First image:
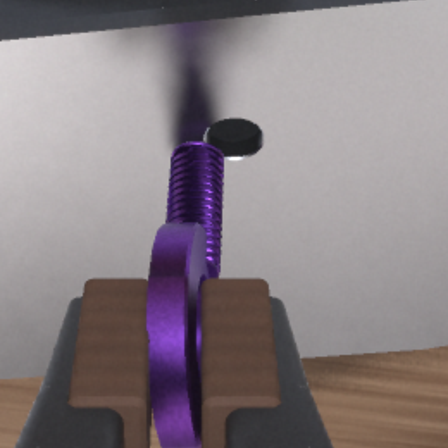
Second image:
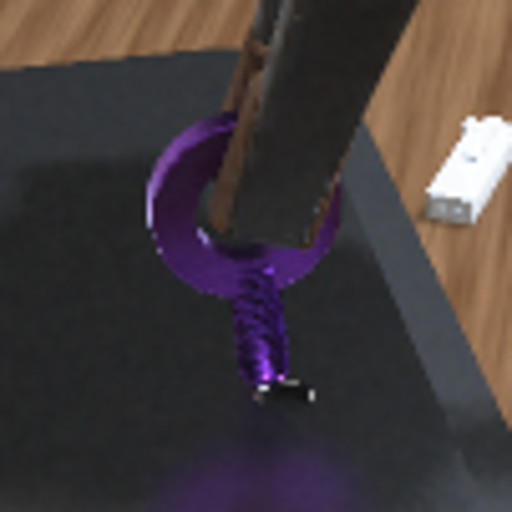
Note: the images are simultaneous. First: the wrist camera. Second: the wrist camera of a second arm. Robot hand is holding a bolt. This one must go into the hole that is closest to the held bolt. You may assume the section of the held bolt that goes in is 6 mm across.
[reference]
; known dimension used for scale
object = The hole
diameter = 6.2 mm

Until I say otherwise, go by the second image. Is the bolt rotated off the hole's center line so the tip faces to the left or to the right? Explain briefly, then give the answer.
Tip at (264, 372)
30 mm back along its center line: (237, 141)
If it were straight, that would be at (258, 146)
The difference has a component of 20.4 px to the left
At about 9.12 px/mm, that's 20.4 / 9.12 = 2.2 mm
Its back end leans asin(2.2 / 30) = 4° that way, so its tip points to the right
Final answer: Right

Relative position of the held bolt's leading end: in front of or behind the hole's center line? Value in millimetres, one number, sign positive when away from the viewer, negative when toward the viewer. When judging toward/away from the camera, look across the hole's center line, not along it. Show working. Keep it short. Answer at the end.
The second image: tip at (264, 372), hole at (284, 395)
The first image: tip at (197, 156), hole at (234, 139)
Let g be the gap along the axis, d the offset away from the second image's camera, and s the offset to the right in the second image
s ≈ -2.3 mm
In the second image it looks 2.7 mm out along the axis: 0.82 g + 0.57 d = 2.7
In the first image it looks -4.1 mm across the axis (right is positive): -1.0 d + 0.09 s = -4.1
Solving: g = 0.6 mm, d = 3.9 mm
Final answer: +3.9

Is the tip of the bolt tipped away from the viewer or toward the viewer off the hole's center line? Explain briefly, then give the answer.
Tip at (264, 372)
30 mm back along its center line: (237, 141)
If it were straight, that would be at (258, 146)
The difference has a component of 6.0 px away from the viewer
At about 4.38 px/mm, that's 6.0 / 4.38 = 1.4 mm
Its back end leans asin(1.4 / 30) = 3° that way, so its tip points toward the viewer
Final answer: Toward

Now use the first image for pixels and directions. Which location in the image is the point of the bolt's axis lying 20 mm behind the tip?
(188, 318)

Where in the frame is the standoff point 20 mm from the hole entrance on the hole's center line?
(240, 292)

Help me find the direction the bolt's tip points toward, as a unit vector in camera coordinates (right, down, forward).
[0.05, -0.74, 0.67]

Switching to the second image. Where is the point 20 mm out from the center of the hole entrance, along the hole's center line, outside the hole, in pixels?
(281, 247)

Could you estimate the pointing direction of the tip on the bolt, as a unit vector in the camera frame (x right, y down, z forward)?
[0.09, 0.83, 0.55]

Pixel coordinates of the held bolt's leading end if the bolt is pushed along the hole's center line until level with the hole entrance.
(264, 377)

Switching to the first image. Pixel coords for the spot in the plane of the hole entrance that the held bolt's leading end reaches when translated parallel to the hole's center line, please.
(197, 152)

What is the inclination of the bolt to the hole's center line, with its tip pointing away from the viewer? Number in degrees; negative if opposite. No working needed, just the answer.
-4
